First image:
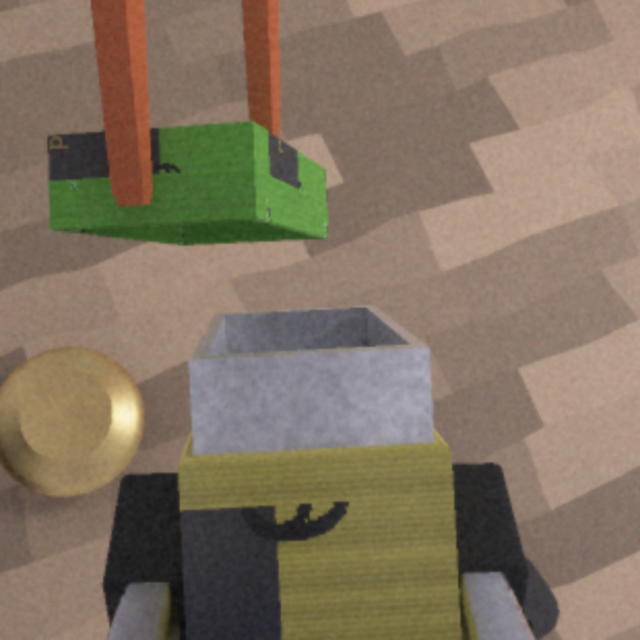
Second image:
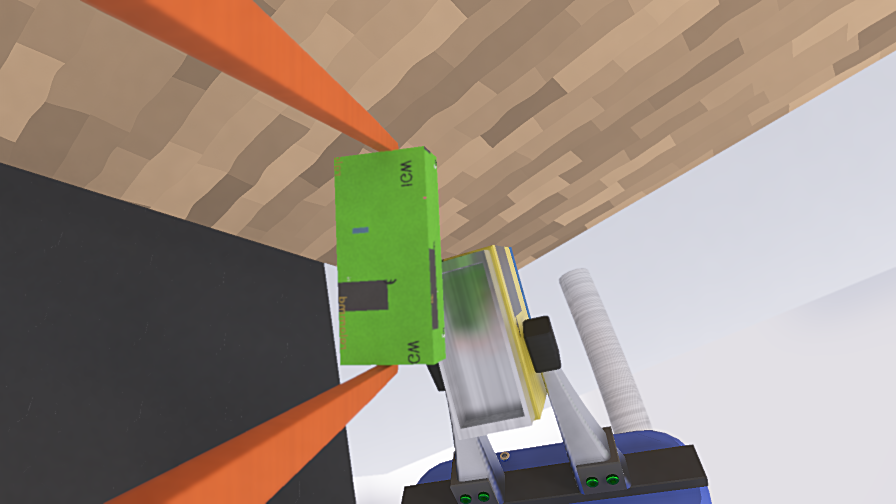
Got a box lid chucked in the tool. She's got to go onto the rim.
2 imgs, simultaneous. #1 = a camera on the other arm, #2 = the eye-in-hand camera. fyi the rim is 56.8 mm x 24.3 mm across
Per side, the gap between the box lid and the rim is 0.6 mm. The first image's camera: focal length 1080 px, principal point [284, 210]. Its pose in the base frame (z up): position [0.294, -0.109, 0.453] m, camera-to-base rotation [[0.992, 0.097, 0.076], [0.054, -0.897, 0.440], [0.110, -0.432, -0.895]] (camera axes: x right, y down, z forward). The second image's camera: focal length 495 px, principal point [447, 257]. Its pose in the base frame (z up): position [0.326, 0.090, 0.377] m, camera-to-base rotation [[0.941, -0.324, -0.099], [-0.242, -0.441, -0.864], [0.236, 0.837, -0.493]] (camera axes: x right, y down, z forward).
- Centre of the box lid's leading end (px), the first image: [211, 235]
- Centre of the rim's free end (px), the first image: [300, 326]
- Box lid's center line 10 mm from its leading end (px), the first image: [209, 171]
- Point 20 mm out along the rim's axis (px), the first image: [292, 169]
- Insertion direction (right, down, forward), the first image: [0.05, 1.00, -0.01]
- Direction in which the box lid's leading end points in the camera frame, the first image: [0.04, 1.00, -0.07]
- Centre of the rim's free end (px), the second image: [471, 345]
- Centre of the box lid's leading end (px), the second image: [397, 259]
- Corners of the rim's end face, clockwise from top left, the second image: [414, 269], [483, 249], [532, 426], [459, 440]
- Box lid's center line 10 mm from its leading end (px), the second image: [385, 257]
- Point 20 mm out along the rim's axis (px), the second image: [456, 357]
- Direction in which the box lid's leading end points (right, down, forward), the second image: [0.26, 0.06, 0.96]
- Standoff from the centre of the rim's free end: 11.9 mm
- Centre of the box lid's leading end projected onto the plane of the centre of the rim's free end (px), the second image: [410, 259]
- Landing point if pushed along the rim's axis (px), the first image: [215, 311]
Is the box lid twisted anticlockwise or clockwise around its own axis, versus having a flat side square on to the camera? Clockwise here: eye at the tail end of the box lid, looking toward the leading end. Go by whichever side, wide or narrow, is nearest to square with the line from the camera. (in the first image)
Clockwise
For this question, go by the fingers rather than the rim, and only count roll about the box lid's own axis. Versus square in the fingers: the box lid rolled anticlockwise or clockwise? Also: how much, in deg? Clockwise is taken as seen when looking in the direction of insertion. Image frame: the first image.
4 degrees anticlockwise
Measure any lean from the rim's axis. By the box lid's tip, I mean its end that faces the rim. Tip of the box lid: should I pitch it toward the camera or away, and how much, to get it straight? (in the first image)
Away, 4°
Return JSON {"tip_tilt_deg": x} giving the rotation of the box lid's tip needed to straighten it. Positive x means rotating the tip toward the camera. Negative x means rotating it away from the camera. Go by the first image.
{"tip_tilt_deg": -4}
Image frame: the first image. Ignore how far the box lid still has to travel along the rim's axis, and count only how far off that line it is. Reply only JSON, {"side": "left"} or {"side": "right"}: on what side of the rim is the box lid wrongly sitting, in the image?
{"side": "left"}
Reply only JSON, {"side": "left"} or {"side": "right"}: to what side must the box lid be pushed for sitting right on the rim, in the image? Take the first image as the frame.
{"side": "right"}
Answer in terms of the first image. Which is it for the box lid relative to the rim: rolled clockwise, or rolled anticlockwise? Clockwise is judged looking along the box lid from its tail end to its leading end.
Clockwise
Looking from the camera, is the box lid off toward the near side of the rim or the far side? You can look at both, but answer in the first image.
Far side
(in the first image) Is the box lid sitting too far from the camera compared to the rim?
Yes
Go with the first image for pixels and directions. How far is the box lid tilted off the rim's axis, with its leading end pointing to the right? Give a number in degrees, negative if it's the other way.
-1
